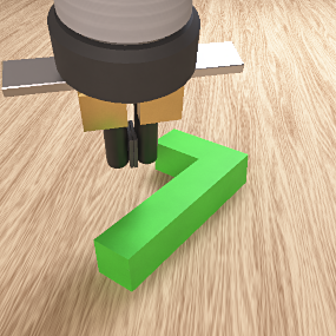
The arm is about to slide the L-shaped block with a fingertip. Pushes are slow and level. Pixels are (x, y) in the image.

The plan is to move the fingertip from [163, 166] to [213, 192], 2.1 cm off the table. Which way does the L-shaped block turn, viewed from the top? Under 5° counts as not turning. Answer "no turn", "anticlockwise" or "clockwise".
clockwise
